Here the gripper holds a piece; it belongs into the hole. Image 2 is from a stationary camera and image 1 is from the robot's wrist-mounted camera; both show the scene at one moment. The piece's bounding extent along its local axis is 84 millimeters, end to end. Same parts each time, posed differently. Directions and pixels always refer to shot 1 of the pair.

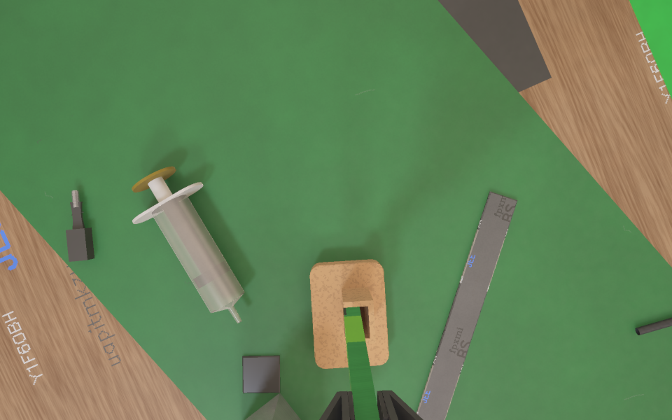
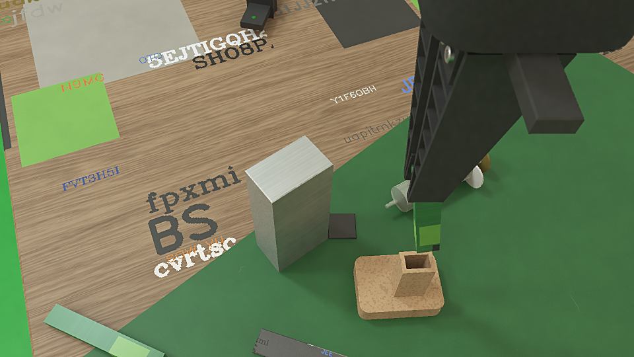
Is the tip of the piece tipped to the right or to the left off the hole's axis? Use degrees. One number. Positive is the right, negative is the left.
-1
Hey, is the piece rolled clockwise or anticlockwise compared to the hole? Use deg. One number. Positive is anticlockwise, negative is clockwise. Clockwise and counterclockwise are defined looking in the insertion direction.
1

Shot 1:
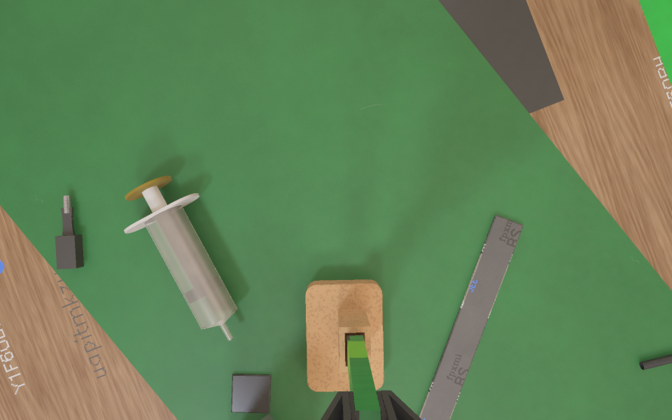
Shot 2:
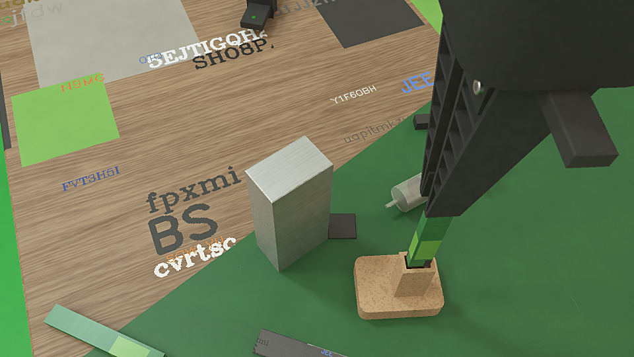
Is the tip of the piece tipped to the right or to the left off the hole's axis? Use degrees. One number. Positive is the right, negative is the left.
0
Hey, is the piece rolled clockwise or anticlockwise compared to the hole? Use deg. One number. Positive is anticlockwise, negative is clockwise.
0

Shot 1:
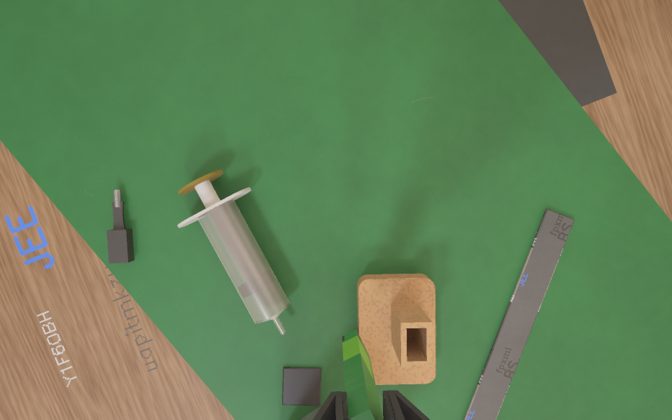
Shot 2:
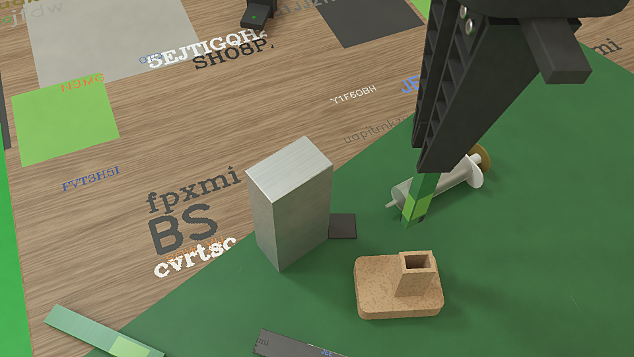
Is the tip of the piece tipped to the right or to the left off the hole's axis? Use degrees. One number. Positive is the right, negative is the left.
0
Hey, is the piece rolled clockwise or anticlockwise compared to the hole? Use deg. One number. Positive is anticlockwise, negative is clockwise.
25
